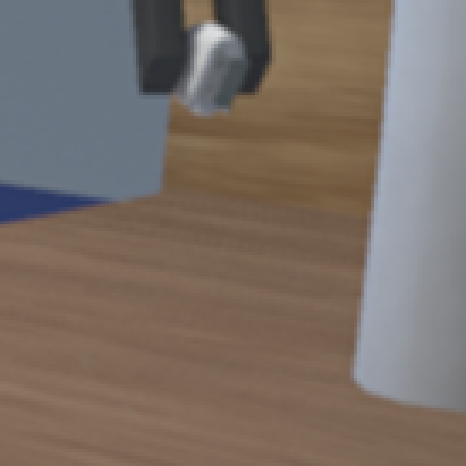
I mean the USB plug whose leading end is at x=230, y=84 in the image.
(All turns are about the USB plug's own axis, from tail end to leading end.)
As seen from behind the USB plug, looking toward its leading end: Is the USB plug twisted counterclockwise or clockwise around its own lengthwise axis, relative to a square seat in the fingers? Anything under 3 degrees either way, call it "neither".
counterclockwise
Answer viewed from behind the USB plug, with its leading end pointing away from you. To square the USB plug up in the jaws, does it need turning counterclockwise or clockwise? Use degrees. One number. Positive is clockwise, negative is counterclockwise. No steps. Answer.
17.7
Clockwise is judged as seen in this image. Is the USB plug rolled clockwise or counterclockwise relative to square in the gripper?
clockwise
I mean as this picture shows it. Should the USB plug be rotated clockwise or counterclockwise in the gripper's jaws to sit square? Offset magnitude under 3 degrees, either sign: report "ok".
counterclockwise
